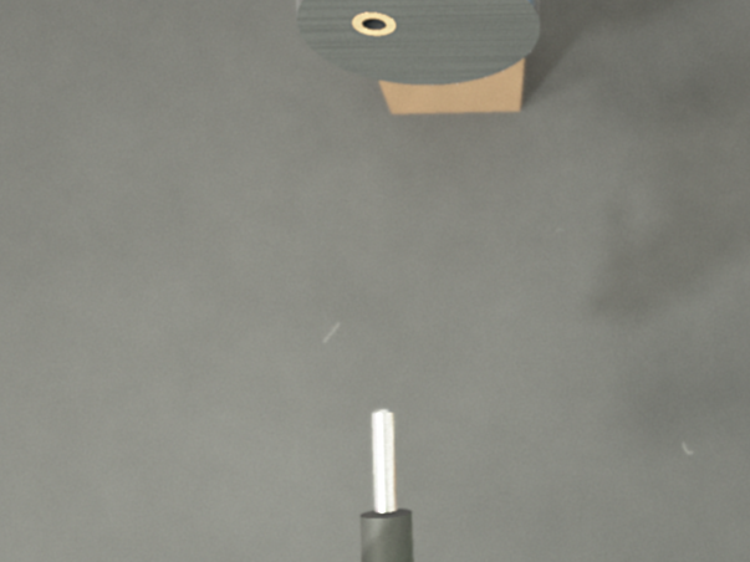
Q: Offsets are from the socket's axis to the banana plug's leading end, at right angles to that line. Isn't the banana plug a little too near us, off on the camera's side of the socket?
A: No
